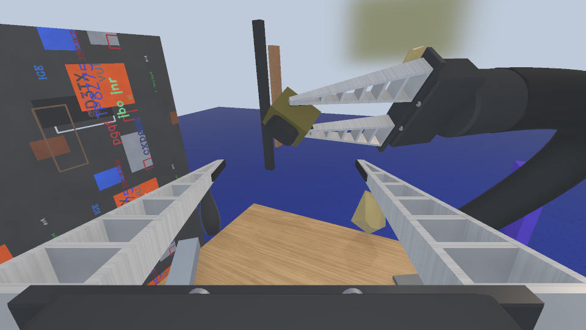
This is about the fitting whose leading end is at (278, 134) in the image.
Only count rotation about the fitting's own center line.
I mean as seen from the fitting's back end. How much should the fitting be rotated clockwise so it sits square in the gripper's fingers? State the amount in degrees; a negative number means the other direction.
+17

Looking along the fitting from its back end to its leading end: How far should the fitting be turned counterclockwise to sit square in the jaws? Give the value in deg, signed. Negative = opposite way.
-17
